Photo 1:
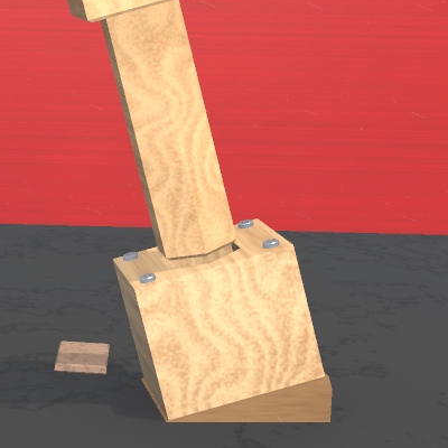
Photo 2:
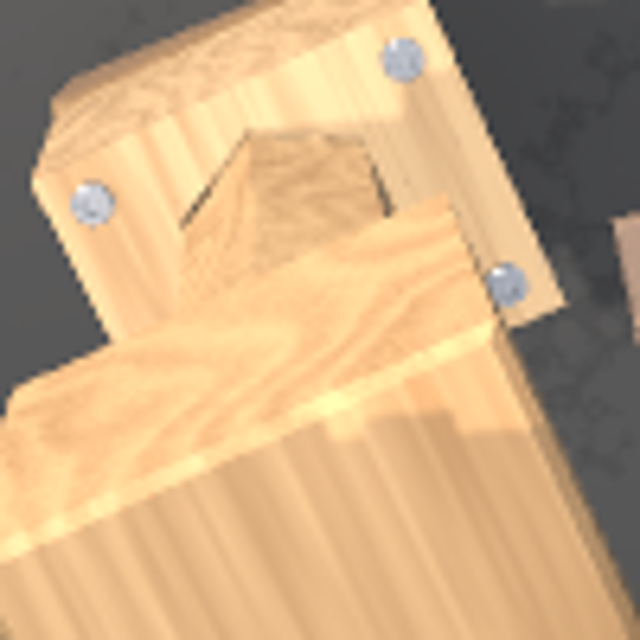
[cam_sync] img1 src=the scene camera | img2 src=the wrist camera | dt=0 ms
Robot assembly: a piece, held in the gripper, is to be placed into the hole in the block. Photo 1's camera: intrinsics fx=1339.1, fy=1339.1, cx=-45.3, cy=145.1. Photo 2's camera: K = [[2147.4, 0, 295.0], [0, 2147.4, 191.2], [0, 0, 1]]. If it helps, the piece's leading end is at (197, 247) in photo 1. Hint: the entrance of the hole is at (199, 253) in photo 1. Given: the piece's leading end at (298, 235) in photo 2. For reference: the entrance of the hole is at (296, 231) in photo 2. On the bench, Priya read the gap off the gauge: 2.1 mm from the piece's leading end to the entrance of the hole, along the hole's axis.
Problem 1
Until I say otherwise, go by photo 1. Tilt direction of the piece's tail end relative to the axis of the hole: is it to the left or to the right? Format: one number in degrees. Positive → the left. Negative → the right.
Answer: 0
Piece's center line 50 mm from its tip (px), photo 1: (161, 100)
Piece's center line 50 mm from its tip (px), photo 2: (313, 368)
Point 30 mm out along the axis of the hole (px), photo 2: (305, 302)
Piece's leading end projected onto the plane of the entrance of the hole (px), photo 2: (297, 231)
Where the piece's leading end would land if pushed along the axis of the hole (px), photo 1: (199, 253)
